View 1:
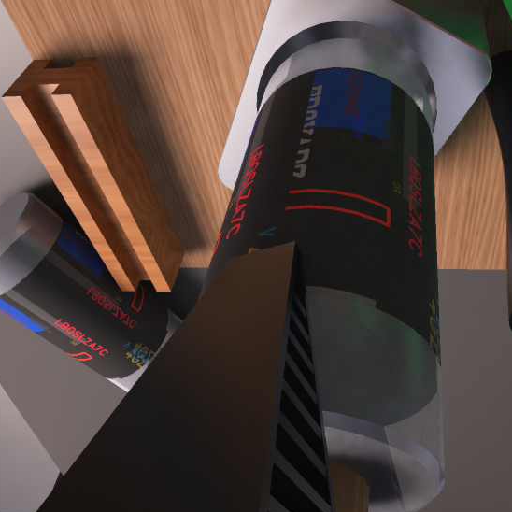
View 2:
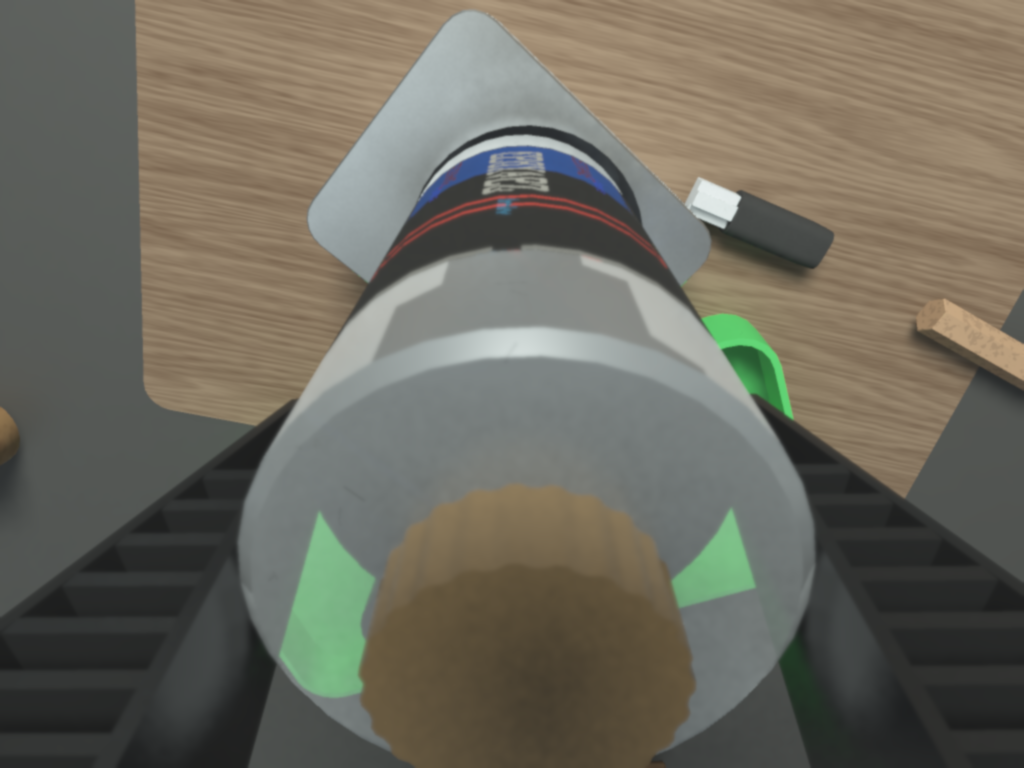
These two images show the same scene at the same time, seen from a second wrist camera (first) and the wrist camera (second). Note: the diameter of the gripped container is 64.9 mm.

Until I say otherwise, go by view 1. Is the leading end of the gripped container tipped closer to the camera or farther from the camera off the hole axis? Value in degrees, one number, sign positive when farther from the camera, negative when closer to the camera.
0
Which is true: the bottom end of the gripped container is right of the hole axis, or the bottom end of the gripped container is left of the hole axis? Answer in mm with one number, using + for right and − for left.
1
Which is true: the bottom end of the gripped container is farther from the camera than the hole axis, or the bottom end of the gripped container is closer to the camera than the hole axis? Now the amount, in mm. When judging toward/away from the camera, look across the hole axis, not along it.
farther, 1 mm
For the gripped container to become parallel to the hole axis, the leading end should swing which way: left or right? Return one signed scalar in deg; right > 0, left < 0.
0
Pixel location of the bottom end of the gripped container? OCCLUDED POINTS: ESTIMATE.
(346, 124)
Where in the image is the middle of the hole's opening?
(345, 117)
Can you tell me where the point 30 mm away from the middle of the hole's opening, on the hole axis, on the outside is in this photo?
(338, 165)
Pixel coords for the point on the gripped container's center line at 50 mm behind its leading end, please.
(334, 211)
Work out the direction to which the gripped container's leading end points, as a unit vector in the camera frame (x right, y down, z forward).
[0.10, -0.81, 0.58]
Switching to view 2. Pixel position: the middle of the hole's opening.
(526, 248)
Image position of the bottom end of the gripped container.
(521, 251)
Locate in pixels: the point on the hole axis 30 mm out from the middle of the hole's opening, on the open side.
(527, 281)
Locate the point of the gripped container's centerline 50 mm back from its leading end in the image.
(522, 312)
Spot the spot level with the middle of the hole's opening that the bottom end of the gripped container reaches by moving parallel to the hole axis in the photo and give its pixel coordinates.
(521, 248)
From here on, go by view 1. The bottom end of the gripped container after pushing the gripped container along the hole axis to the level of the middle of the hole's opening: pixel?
(346, 120)
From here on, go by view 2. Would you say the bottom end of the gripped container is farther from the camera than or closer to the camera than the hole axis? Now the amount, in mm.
0 mm
